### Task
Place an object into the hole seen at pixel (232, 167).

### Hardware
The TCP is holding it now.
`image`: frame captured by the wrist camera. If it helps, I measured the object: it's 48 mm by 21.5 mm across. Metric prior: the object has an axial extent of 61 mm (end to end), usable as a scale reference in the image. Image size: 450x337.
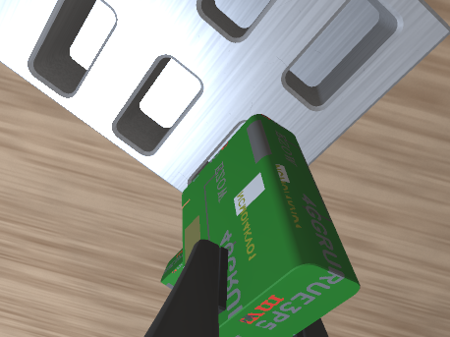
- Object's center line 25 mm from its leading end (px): (246, 217)
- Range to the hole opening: 18.6 cm
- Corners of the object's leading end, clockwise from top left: (256, 109), (300, 137), (221, 215), (177, 196)
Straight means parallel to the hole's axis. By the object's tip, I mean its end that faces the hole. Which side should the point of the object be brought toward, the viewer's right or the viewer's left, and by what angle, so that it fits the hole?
The viewer's right, 17°
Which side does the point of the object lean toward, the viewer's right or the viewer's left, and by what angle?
The viewer's left, 17°
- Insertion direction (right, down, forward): [0.11, -0.44, 0.89]
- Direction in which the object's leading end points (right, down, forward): [-0.13, -0.61, 0.78]
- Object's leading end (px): (236, 168)
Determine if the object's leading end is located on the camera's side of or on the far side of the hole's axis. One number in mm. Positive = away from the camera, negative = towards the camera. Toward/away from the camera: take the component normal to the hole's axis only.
-23.4
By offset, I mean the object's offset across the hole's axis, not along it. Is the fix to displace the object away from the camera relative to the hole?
Yes
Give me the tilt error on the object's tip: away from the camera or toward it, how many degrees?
Toward the camera, 9°
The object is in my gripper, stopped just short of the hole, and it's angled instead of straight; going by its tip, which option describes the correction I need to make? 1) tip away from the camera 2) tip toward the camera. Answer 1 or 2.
1
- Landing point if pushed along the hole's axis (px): (247, 127)
